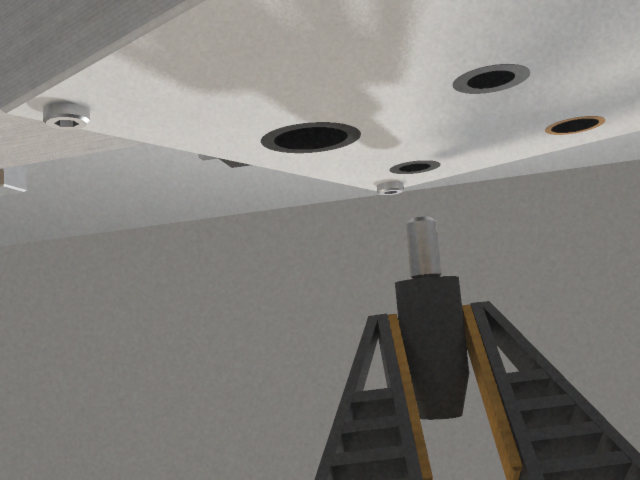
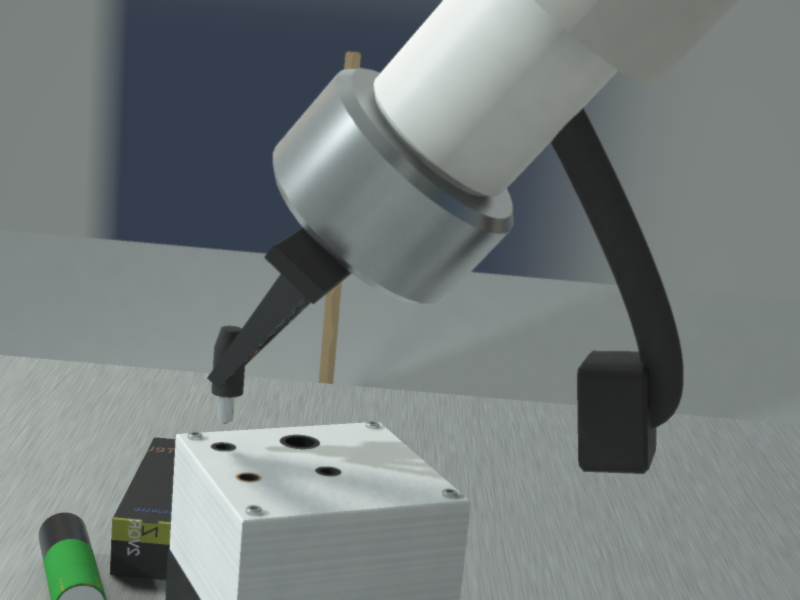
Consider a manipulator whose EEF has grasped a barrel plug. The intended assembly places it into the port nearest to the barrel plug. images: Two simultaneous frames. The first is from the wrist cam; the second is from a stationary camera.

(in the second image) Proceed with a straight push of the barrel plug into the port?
Yes. It's lined up and straight, so guide it straight in.
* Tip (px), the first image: (420, 218)
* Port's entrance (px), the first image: (414, 167)
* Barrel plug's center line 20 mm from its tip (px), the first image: (431, 331)
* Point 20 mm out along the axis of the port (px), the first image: (426, 277)
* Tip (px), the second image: (225, 421)
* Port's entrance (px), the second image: (223, 446)
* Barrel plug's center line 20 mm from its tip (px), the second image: (228, 368)
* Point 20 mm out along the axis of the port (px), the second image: (226, 393)
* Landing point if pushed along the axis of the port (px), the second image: (223, 447)
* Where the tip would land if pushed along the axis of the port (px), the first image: (414, 167)
